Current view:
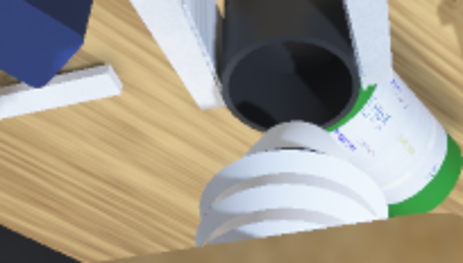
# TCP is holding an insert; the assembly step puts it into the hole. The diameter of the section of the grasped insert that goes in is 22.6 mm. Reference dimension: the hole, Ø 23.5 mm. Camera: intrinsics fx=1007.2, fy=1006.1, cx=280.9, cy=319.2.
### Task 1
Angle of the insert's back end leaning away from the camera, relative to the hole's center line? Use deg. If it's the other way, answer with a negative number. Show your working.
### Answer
If it were straight, the insert would be seen about 49° from end-on
It's seen about 45° from end-on
Its back end leans 49 - 45 = 4° towards the camera, so its tip points away from the camera
Answer: -4

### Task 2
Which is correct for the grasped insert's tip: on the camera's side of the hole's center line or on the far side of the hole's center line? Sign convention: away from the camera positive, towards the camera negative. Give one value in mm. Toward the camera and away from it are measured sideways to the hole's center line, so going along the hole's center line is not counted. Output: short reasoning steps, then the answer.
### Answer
Tip at (297, 149), hole at (290, 88)
Gap along the axis ≈ 12.3 mm
Pushed straight in, it lands at (296, 100)
Its miss has a component of 12.2 px away from the camera
Scale that way ≈ 3.79 px/mm
Offset = 12.2 / 3.79 = 3.2 mm
Answer: 3.2

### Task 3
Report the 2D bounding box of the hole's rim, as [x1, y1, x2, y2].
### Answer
[228, 41, 352, 131]

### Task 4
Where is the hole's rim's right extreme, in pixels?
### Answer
(353, 87)

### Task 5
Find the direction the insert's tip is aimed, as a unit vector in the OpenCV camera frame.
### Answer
[0.05, -0.82, 0.57]

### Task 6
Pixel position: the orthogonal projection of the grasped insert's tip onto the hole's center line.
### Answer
(291, 138)

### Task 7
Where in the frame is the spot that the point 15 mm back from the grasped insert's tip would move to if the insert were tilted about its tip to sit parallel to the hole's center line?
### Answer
(298, 214)
